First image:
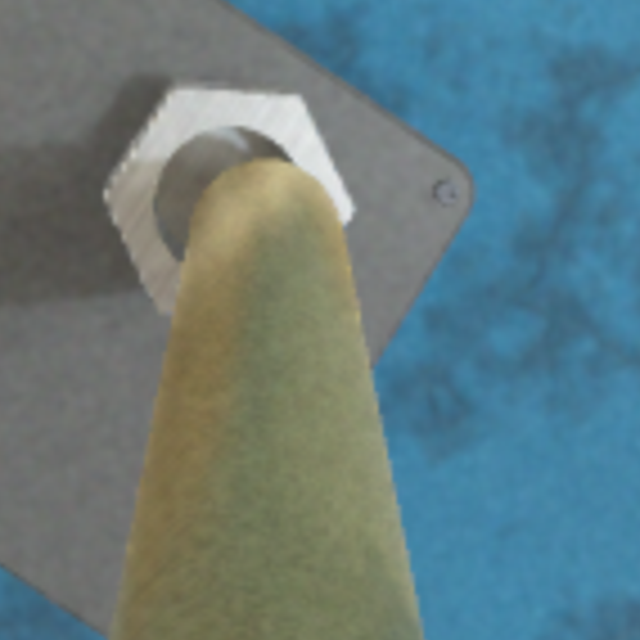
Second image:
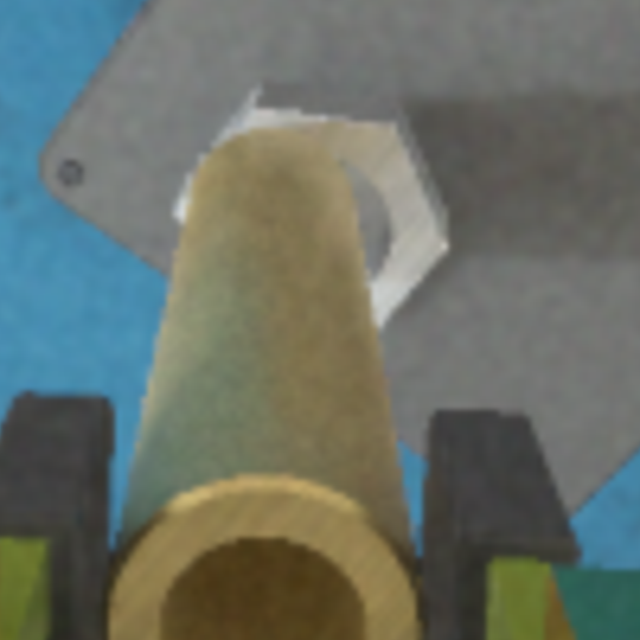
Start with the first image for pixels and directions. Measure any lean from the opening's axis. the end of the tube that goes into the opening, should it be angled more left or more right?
left
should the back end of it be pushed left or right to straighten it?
right
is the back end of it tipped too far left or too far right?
left
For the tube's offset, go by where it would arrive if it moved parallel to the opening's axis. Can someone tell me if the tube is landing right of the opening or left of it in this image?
It's landing right of it.
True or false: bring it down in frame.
False
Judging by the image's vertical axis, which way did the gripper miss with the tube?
Down
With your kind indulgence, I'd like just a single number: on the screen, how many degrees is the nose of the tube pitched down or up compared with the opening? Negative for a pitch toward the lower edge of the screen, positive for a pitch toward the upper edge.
+6°
